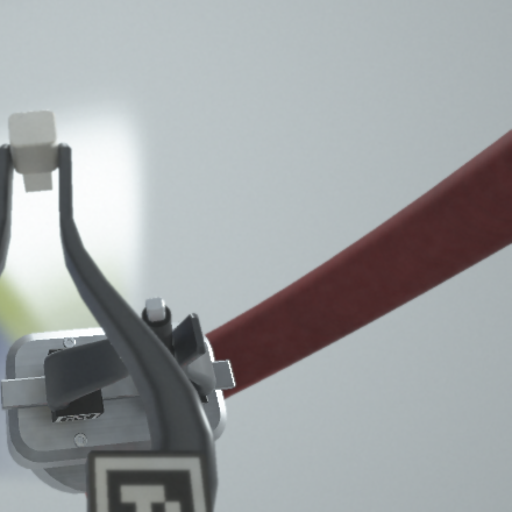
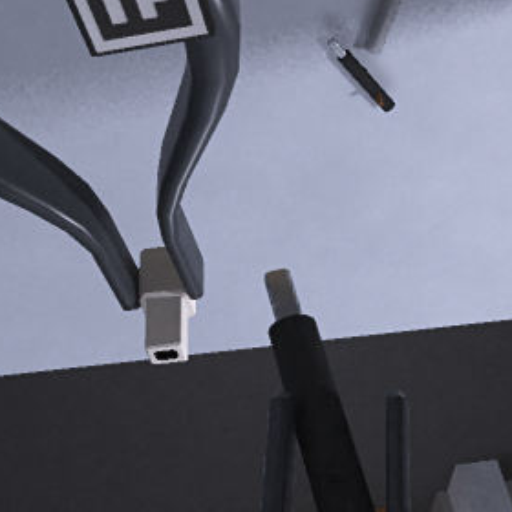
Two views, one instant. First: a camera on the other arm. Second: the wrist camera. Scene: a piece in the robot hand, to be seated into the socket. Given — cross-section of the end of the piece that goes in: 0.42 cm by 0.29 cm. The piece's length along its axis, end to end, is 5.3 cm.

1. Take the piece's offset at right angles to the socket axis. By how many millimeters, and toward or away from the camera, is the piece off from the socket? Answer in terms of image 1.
24 mm toward the camera.

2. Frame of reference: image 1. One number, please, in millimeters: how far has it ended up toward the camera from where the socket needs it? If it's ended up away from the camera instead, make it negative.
+24 mm

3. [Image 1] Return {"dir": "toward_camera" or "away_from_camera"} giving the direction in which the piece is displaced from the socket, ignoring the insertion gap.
{"dir": "toward_camera"}

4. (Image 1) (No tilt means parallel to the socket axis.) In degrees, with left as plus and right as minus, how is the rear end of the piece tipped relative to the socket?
-9°

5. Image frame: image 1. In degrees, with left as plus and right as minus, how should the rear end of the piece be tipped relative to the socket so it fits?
+9°

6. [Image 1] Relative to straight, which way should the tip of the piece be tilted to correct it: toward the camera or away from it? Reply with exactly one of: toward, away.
away

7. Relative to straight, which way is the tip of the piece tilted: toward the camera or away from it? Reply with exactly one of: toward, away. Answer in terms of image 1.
toward

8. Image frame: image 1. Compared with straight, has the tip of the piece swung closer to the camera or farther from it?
closer

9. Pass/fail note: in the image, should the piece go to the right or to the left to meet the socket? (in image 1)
To the left

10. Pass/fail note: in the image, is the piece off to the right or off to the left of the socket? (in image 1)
Off to the right
